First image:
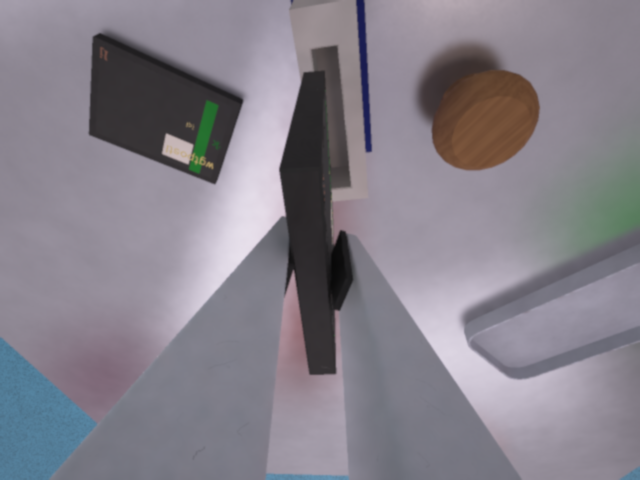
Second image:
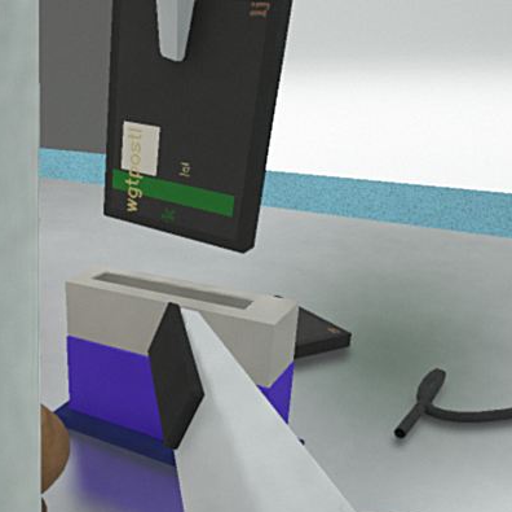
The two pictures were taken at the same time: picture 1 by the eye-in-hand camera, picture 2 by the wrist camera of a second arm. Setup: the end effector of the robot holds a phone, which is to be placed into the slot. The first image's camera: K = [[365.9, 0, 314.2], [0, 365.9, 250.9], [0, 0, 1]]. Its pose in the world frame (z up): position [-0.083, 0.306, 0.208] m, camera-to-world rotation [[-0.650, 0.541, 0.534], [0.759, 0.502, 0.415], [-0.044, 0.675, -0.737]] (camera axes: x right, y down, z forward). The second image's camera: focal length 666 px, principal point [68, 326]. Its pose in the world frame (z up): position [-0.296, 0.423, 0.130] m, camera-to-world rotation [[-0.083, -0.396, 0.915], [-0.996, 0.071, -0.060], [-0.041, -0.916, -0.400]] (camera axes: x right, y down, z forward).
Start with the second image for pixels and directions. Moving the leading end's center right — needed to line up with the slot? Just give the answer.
no

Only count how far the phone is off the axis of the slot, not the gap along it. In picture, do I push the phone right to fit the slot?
No

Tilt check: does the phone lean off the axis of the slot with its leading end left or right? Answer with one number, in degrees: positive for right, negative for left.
-4

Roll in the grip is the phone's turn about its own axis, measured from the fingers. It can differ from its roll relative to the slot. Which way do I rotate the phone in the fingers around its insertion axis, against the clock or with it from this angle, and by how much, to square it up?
With the clock, 21°

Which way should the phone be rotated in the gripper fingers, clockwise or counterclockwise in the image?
Clockwise

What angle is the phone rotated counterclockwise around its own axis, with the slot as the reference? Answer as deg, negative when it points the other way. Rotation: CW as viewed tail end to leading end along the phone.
-4

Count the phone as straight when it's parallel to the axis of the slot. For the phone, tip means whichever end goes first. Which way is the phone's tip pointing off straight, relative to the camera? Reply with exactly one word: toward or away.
away

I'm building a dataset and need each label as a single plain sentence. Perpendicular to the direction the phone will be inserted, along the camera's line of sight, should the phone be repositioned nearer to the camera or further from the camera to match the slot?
It should be repositioned nearer to the camera.

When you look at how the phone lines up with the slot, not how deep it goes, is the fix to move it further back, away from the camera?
No
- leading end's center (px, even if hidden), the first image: [320, 153]
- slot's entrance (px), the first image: [333, 127]
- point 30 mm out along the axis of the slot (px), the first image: [333, 155]
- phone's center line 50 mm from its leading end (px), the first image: [317, 206]
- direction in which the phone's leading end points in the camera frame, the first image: [0.03, -0.60, 0.80]
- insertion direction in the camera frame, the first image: [0.04, -0.67, 0.74]
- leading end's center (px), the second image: [174, 231]
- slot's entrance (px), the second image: [168, 288]
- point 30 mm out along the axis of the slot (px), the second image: [170, 221]
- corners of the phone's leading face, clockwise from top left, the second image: [105, 215], [114, 212], [251, 248], [243, 254]
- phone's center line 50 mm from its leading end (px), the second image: [185, 112]
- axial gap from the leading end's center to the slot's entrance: 24.1 mm
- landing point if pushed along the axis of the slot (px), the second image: [172, 283]
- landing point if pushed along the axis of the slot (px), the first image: [321, 131]

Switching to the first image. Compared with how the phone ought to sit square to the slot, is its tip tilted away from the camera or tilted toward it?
Away from the camera
